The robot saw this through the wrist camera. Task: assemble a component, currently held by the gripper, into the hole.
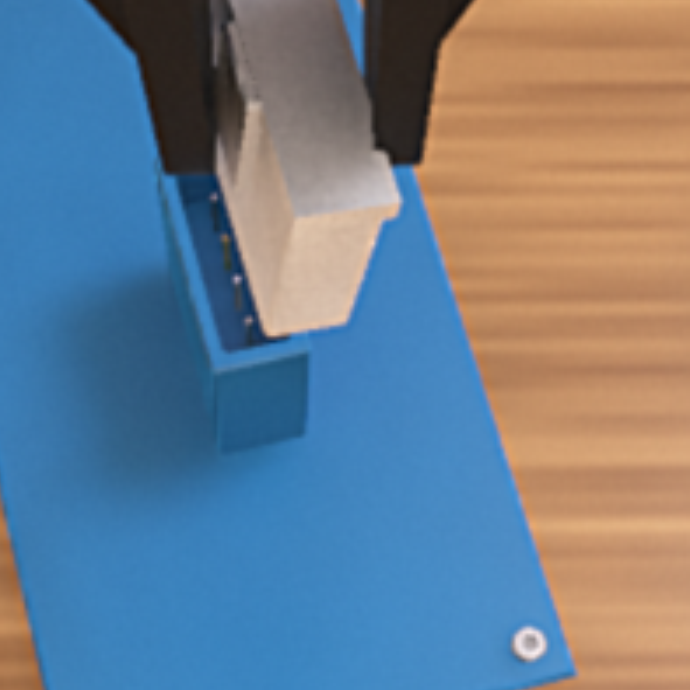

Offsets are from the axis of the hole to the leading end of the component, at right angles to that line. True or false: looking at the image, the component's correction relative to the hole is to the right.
False
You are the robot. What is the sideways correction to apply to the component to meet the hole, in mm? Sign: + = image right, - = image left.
-5 mm
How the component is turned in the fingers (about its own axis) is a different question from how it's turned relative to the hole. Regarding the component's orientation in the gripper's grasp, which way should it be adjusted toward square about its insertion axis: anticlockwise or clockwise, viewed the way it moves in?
Clockwise
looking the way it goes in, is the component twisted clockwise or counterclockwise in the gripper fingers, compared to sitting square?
counterclockwise
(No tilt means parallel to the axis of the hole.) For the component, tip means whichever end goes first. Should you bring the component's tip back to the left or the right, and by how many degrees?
The right, 8°
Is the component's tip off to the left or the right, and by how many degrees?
The left, 8°
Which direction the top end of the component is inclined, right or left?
It is inclined to the right.
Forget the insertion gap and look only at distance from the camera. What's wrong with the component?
Too close to the camera.
